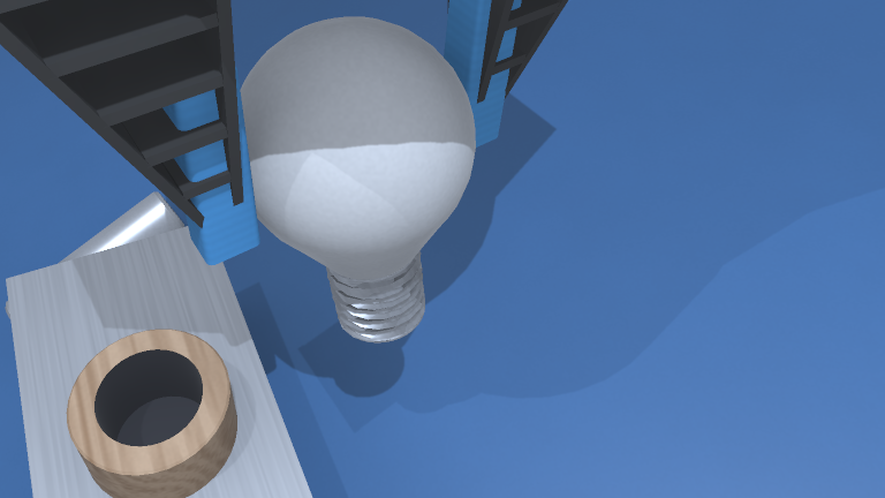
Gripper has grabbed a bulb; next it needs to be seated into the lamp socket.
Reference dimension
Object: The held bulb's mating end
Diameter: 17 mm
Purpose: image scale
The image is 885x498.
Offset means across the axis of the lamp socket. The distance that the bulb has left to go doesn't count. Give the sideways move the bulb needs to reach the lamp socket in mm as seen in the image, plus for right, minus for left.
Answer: -42.9 mm
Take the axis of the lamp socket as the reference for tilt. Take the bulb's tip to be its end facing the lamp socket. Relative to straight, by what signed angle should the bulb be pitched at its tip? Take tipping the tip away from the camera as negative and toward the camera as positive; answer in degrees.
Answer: -8°
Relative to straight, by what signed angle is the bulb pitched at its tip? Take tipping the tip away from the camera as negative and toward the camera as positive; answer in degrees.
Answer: +8°
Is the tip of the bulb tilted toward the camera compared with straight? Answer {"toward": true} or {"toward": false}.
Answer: {"toward": true}
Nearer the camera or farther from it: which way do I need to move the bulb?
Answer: Nearer the camera.
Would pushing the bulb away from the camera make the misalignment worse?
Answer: Yes
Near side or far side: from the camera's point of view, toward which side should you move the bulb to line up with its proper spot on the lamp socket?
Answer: Near side
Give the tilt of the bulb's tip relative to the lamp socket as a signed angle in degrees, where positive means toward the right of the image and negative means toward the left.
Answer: +7°
